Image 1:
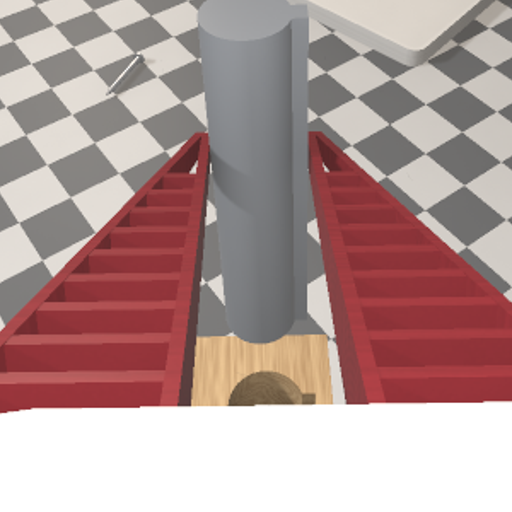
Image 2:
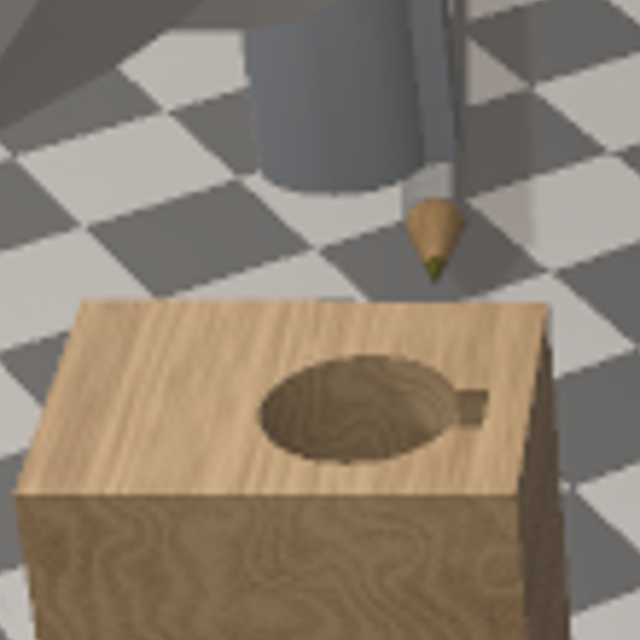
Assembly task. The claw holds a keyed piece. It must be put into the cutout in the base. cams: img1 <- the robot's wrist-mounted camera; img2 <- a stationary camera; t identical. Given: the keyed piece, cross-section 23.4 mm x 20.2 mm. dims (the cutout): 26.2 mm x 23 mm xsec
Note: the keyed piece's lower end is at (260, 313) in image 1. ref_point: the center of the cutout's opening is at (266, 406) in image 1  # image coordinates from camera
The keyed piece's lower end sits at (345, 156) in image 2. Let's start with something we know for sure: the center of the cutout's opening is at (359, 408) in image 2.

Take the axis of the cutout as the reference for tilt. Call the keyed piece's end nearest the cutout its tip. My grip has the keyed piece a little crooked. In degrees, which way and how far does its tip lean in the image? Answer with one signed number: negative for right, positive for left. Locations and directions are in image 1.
-1.7°
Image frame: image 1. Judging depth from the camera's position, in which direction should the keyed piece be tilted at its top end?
Toward the camera's position
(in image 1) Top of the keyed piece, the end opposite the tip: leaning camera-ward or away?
Away
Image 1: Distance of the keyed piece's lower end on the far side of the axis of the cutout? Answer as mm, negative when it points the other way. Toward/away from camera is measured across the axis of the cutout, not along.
15
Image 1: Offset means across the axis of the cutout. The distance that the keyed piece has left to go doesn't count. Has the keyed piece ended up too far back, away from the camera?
Yes
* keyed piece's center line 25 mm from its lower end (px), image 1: (257, 257)
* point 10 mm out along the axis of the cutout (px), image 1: (266, 389)
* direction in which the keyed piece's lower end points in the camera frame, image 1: [0.04, 0.79, 0.62]
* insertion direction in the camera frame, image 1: [0.01, 0.75, 0.66]
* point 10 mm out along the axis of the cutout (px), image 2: (352, 336)
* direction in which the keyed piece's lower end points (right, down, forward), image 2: [0.01, 0.86, 0.51]
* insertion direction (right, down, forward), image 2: [-0.02, 0.83, 0.55]
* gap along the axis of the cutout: 25 mm
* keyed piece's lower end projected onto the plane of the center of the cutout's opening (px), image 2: (363, 337)
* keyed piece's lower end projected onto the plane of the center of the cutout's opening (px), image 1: (260, 359)
